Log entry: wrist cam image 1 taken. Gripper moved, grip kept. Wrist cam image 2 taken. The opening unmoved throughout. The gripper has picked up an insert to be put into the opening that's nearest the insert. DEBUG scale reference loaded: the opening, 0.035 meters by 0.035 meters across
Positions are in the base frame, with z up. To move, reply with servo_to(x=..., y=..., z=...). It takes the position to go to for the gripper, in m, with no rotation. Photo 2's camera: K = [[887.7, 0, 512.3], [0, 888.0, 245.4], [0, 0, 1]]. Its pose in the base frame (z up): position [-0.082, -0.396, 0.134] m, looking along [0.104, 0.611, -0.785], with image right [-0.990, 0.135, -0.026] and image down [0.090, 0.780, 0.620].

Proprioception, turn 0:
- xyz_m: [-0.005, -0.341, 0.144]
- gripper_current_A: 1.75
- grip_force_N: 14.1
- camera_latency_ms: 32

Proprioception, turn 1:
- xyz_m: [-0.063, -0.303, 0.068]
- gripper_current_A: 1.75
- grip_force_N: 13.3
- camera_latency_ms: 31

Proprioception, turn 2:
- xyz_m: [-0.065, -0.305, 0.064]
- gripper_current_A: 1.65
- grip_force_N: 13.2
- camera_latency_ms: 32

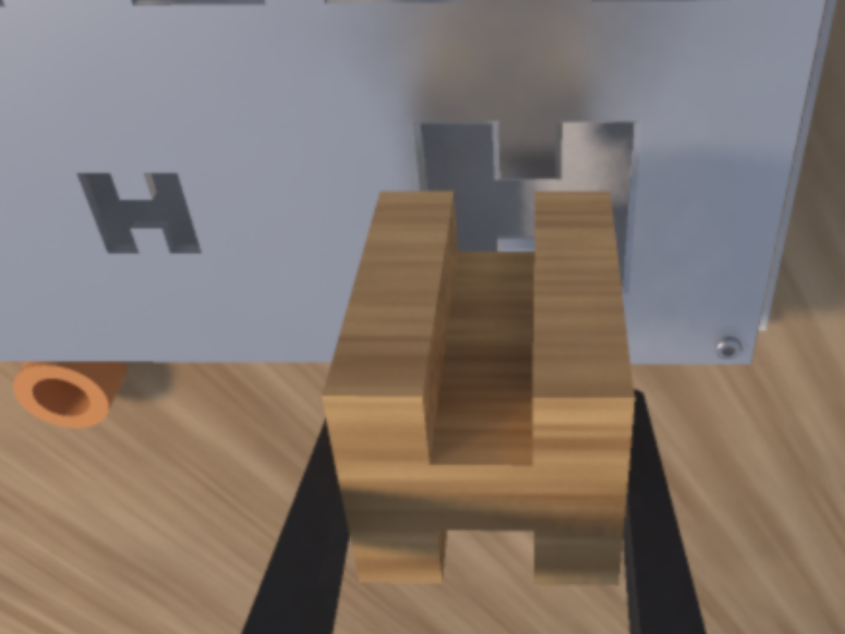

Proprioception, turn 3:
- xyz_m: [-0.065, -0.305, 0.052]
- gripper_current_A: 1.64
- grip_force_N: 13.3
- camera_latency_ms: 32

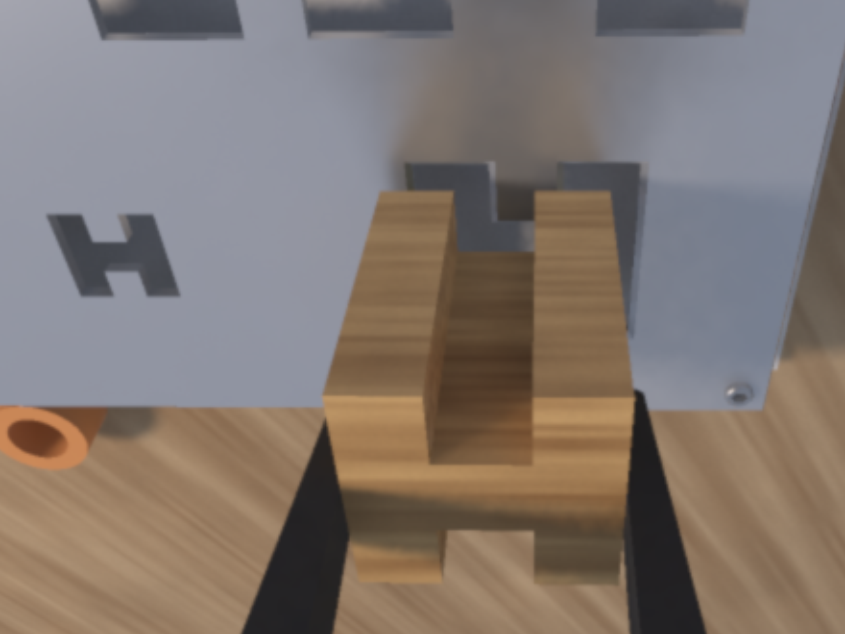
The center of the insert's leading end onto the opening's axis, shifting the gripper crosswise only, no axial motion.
servo_to(x=-0.070, y=-0.305, z=0.052)
